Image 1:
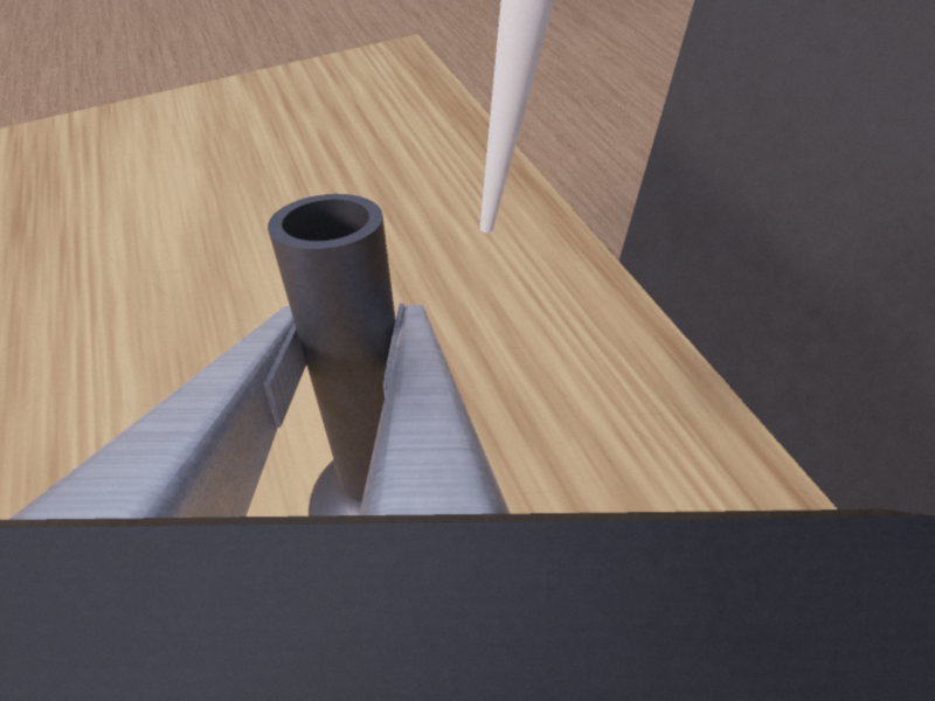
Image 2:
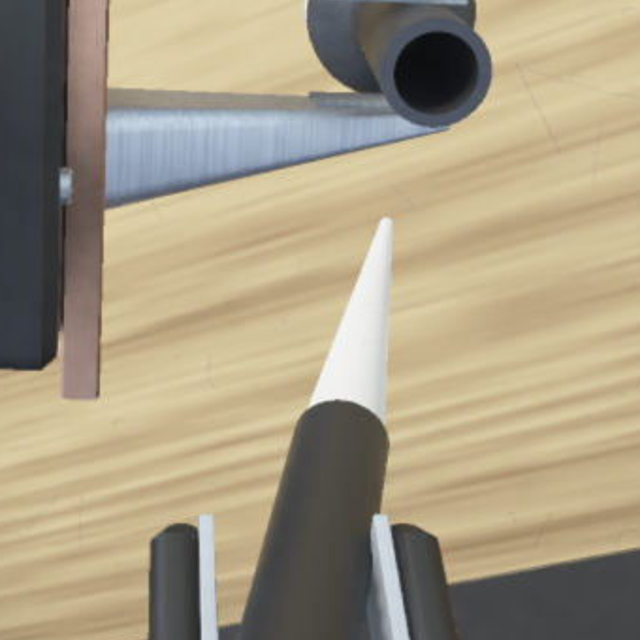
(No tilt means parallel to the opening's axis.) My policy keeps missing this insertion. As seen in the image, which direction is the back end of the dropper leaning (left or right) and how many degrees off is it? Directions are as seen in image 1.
Right, 6 degrees
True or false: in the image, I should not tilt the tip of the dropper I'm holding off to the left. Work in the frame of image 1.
True
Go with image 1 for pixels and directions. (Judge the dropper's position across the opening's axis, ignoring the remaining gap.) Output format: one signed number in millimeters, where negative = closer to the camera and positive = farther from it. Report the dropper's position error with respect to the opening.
-7.4
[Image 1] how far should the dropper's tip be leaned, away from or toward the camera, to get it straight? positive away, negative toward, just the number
-10°
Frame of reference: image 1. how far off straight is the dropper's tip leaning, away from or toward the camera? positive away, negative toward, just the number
+10°
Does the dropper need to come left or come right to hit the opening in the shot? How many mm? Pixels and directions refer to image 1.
Left, 19.9 mm
